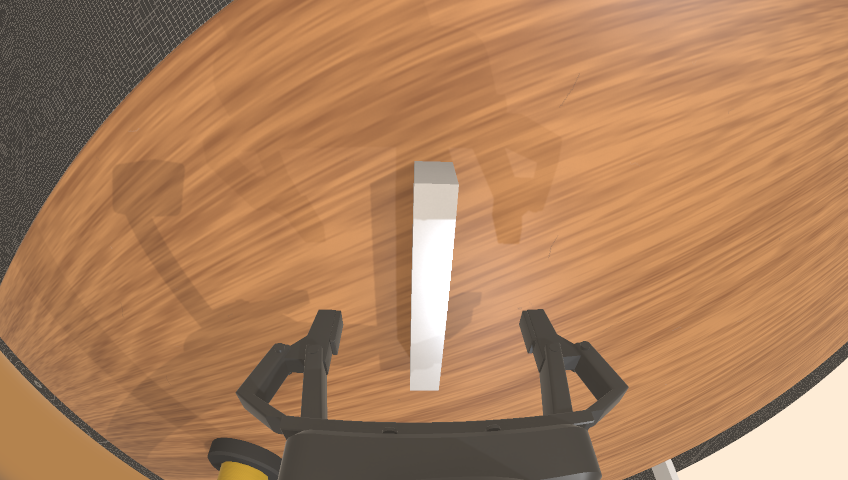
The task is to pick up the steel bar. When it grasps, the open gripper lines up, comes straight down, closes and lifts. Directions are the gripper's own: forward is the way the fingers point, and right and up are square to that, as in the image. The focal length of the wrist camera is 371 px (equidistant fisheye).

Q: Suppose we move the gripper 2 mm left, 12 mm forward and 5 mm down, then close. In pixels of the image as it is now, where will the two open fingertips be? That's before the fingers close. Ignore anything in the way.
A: [343, 307] and [510, 307]

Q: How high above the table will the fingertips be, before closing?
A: 21 mm

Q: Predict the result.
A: It's held firmly, and lifts cleanly.
